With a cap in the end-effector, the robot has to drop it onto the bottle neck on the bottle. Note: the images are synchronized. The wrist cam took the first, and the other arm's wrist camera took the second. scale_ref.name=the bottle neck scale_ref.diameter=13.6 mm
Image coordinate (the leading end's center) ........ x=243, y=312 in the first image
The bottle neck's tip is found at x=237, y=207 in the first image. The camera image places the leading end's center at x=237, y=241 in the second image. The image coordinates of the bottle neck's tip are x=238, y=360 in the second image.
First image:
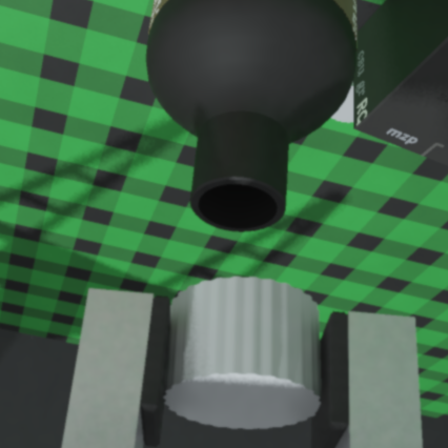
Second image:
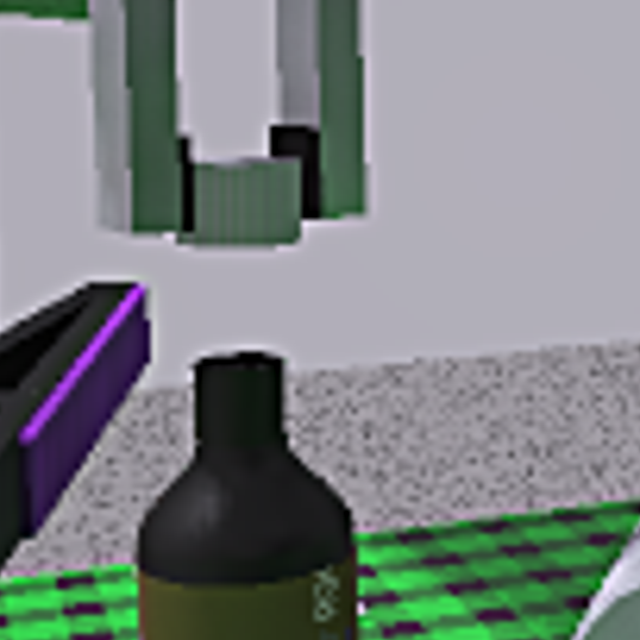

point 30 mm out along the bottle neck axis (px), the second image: x=229, y=161
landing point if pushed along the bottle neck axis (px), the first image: x=252, y=198
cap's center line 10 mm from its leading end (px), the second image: x=237, y=175
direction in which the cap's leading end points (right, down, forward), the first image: [0.07, -0.87, 0.50]
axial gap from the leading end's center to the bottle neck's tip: 17.6 mm
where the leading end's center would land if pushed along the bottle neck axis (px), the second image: x=243, y=356
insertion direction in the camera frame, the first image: [0.11, -0.86, 0.49]
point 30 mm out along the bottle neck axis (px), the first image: x=220, y=410

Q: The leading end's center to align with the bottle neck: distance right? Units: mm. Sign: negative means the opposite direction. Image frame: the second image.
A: -0.7

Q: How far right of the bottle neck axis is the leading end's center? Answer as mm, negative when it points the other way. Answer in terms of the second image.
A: 0.7

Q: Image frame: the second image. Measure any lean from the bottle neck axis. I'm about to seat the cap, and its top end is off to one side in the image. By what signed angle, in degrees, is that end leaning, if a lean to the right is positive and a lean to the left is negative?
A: 2.3°

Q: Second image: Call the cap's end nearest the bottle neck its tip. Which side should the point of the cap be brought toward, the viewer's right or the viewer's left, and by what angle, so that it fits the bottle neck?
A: The viewer's right, 2.3°

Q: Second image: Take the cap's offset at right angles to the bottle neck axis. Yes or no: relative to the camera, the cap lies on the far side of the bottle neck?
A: Yes

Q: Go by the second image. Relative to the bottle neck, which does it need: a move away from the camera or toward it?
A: toward
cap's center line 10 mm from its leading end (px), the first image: x=242, y=386
